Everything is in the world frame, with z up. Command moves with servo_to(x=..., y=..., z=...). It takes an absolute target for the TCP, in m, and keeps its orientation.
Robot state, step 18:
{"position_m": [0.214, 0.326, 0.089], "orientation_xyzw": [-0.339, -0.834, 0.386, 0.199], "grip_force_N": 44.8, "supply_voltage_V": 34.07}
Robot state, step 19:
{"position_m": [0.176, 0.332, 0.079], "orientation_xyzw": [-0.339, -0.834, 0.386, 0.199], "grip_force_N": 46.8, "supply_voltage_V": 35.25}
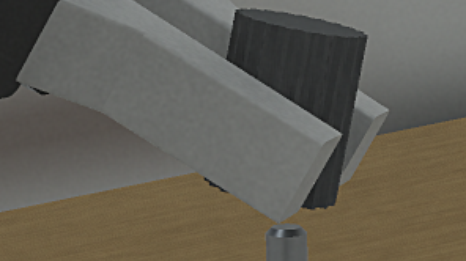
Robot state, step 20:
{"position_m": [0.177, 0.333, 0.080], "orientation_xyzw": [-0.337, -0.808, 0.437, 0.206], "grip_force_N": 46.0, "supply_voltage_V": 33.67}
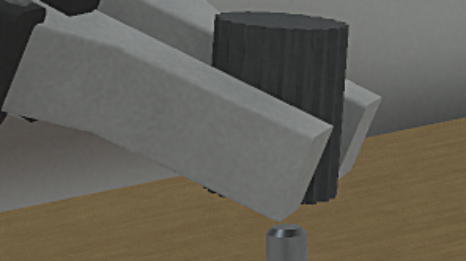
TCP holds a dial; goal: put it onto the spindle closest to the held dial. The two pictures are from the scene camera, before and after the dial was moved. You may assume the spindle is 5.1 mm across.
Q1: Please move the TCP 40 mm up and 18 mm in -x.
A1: servo_to(x=0.159, y=0.333, z=0.120)
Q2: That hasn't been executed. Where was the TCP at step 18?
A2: [0.214, 0.326, 0.089]
